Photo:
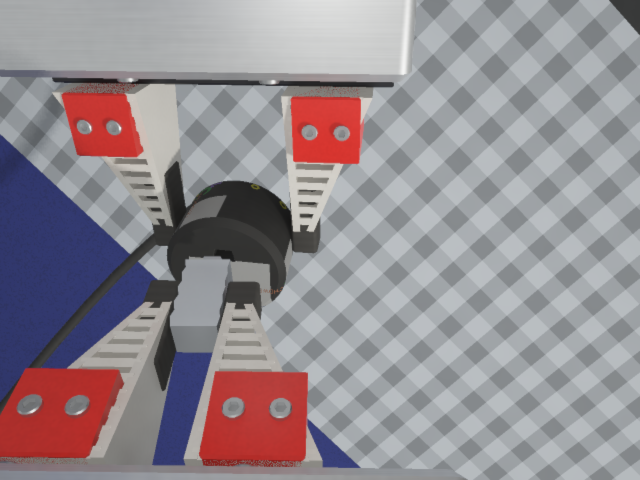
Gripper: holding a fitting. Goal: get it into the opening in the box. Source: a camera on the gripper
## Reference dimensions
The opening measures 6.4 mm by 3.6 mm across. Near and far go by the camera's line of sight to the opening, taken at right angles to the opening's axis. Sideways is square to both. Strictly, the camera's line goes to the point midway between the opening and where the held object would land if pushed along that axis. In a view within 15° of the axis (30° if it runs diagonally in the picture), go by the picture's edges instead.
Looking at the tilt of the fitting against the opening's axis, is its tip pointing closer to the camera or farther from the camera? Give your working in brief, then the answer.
Tip at (213, 260)
20 mm back along its center line: (200, 319)
If it were straight, that would be at (189, 314)
The difference has a component of 1.6 px farther from the camera
At about 2.88 px/mm, that's 1.6 / 2.88 = 0.6 mm
Its rear end leans asin(0.6 / 20) = 2° that way, so its tip points closer to the camera
=> closer
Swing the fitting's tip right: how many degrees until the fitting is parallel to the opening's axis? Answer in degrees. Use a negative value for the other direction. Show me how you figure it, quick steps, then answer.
Tip at (213, 260)
20 mm back along its center line: (200, 319)
If it were straight, that would be at (189, 314)
The difference has a component of 12.5 px right
At about 4.32 px/mm, that's 12.5 / 4.32 = 2.9 mm
Its rear end leans asin(2.9 / 20) = 8° that way, so its tip points left
=> +8
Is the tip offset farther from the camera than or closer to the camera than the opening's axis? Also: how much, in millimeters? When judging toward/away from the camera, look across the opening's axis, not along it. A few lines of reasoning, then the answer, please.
Tip at (213, 260), opening at (223, 255)
Gap along the axis ≈ 8.5 mm
Pushed straight in, it lands at (221, 241)
Its miss has a component of 11.8 px closer to the camera
Scale that way ≈ 2.71 px/mm
Offset = 11.8 / 2.71 = 4.4 mm
=> 4.4 mm closer
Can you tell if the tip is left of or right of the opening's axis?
left
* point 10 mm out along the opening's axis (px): (213, 278)
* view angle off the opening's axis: 42°
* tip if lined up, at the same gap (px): (215, 274)
